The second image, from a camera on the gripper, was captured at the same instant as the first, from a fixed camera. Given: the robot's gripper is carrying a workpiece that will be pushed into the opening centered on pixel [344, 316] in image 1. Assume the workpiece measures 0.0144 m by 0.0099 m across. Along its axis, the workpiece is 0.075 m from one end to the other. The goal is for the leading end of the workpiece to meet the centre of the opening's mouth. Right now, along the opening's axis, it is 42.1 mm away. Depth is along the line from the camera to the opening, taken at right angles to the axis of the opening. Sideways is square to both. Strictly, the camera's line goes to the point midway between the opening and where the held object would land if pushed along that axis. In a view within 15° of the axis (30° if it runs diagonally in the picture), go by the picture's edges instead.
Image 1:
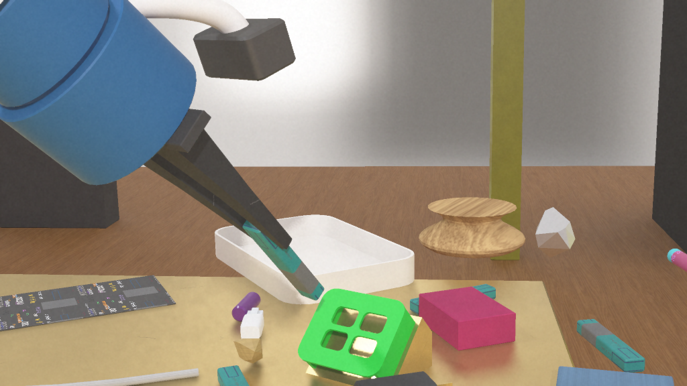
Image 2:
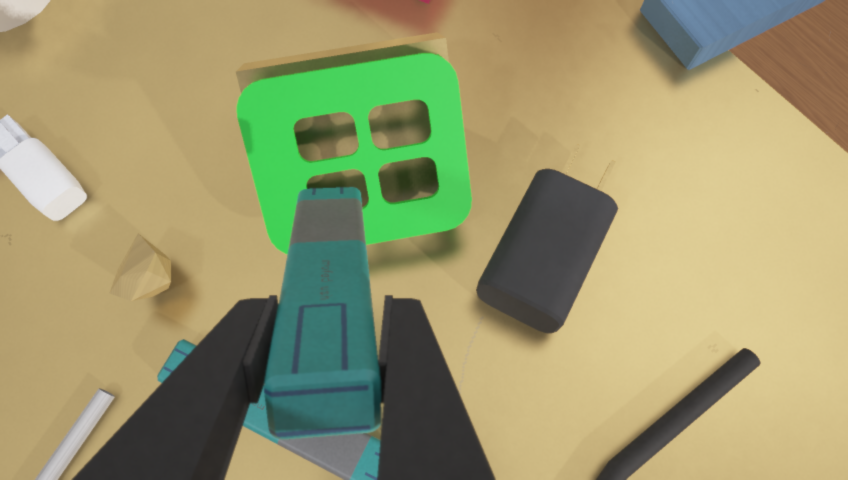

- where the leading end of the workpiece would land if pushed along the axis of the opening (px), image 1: [341, 325]
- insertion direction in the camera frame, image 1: [0.41, 0.59, 0.70]
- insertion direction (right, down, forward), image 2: [-0.12, -0.39, 0.91]
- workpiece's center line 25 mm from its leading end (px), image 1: [295, 270]
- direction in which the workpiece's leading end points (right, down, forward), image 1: [0.41, 0.59, 0.70]
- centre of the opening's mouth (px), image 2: [326, 137]
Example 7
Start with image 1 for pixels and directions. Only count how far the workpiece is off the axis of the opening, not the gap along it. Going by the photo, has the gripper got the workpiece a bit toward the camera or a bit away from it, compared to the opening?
A bit toward the camera, 4 mm.
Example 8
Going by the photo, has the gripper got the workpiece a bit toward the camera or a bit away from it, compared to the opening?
A bit toward the camera, 4 mm.
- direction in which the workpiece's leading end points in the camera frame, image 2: [-0.12, -0.39, 0.91]
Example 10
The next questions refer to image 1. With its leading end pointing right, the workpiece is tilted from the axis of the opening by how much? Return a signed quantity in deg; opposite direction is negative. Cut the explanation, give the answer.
0
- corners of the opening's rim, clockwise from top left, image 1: [337, 305], [360, 310], [352, 328], [329, 322]
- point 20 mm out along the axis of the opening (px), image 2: [325, 155]
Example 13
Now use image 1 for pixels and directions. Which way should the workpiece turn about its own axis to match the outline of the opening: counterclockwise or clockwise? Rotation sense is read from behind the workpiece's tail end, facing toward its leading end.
counterclockwise
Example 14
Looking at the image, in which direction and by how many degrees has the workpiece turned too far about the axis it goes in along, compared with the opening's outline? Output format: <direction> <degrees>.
clockwise 8
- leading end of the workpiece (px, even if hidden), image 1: [313, 292]
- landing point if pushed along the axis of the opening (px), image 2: [331, 158]
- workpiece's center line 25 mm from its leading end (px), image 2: [329, 249]
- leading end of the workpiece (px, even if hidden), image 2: [330, 206]
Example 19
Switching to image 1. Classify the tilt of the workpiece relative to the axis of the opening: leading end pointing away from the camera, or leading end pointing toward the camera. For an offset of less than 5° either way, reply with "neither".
neither
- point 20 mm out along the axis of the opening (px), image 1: [332, 301]
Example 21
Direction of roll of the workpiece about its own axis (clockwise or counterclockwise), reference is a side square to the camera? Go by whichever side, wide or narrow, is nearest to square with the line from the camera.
counterclockwise
